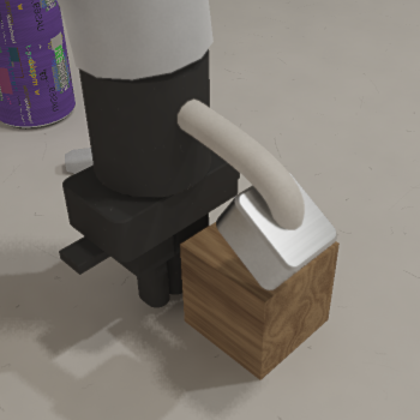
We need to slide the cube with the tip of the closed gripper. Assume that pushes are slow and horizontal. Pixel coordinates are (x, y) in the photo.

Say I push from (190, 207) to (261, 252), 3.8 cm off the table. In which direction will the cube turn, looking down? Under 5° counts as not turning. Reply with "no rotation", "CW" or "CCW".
CW
